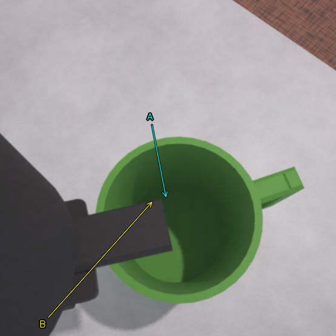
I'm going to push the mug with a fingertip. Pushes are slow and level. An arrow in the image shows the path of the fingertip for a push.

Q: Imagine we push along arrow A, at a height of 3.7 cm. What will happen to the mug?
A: It slides, and turns counterclockwise by about 5° (seen from above).
